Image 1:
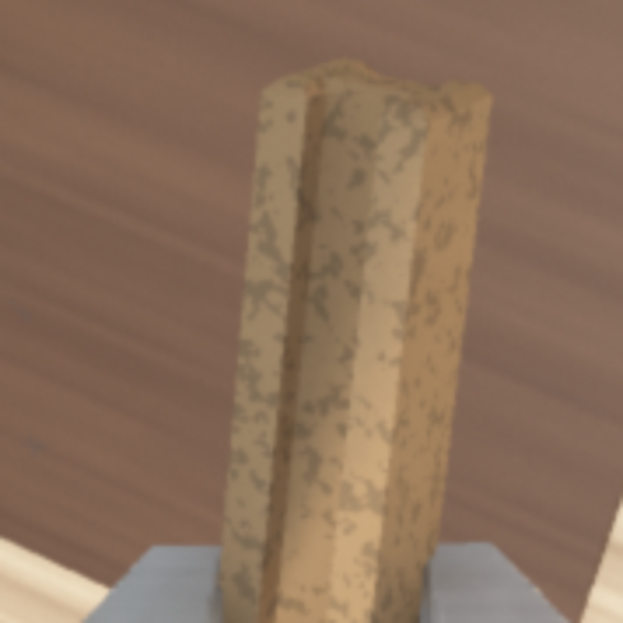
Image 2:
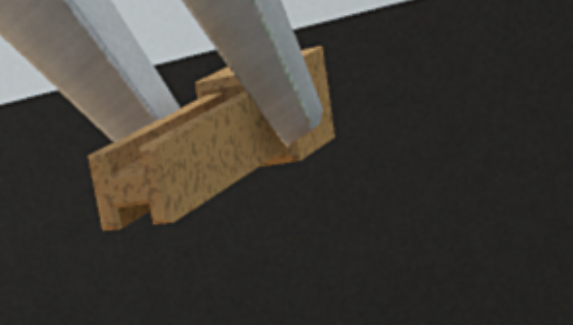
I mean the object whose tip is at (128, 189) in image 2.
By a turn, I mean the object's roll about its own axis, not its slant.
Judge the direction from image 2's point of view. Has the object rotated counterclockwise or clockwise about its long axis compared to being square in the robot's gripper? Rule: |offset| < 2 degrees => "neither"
clockwise
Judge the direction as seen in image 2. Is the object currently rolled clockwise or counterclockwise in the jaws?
clockwise
